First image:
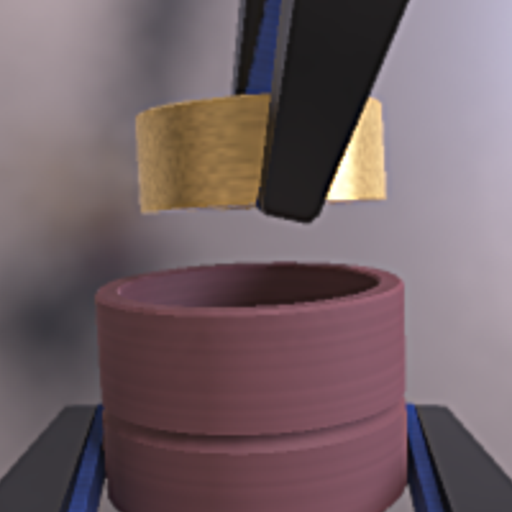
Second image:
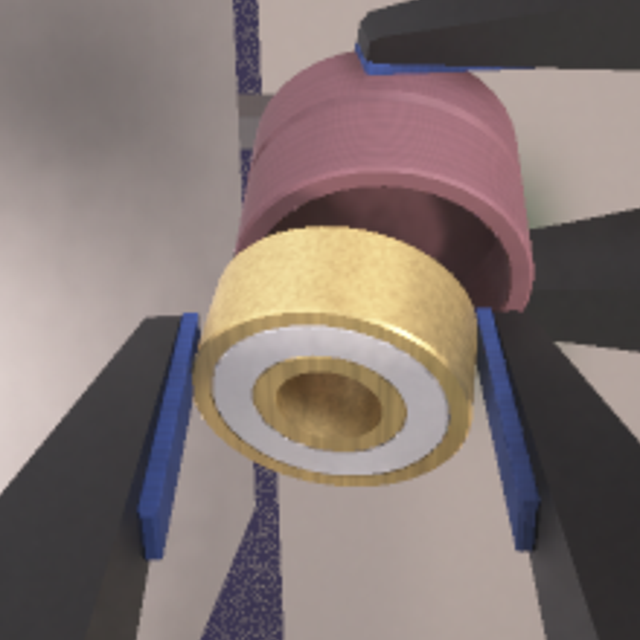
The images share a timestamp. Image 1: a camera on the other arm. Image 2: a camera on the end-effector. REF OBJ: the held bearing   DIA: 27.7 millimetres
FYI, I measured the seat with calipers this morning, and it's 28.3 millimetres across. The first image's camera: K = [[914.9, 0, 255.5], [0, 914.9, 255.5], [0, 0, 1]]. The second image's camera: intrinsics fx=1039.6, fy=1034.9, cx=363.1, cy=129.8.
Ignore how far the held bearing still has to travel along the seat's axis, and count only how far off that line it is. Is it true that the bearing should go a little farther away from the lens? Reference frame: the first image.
No
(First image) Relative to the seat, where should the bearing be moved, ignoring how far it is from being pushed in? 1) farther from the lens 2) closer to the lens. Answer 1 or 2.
2
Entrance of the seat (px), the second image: (382, 282)
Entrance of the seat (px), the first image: (249, 282)
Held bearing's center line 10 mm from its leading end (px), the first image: (258, 117)
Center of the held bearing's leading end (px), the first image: (263, 206)
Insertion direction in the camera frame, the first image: [0.04, 0.99, 0.13]
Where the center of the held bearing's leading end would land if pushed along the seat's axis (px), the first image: (265, 276)
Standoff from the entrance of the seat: 8.0 mm
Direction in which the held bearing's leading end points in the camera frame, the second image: [0.13, -0.62, 0.77]
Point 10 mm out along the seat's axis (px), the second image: (380, 352)
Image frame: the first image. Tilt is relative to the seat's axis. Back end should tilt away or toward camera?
toward
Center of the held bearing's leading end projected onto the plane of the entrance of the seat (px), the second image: (348, 267)
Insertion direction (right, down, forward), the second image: [0.03, -0.62, 0.78]
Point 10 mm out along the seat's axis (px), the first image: (245, 191)
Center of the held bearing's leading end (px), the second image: (345, 322)
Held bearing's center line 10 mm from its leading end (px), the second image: (330, 400)
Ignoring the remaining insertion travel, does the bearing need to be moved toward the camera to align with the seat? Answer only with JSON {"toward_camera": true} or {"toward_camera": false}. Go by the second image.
{"toward_camera": false}
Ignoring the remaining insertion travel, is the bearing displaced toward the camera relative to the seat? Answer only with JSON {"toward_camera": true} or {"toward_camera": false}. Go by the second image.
{"toward_camera": true}
